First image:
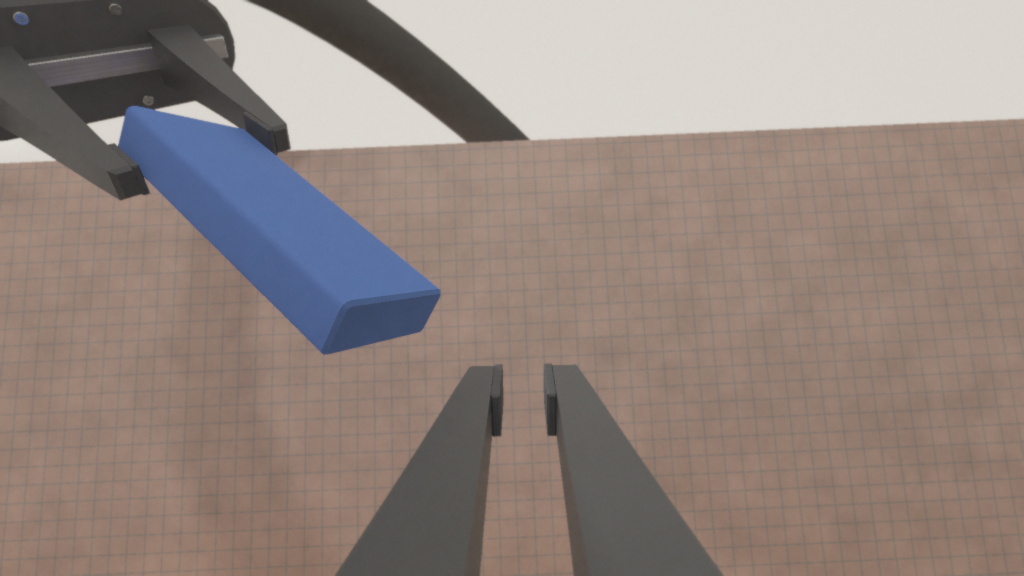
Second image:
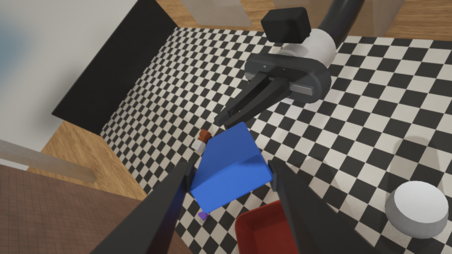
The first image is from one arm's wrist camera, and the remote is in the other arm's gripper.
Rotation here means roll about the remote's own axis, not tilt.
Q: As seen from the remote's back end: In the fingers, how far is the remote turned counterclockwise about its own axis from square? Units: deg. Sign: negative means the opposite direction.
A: 28
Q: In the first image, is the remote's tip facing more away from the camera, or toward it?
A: Toward
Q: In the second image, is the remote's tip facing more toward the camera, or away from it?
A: Away
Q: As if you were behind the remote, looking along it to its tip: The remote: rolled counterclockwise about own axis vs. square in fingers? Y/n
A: Yes
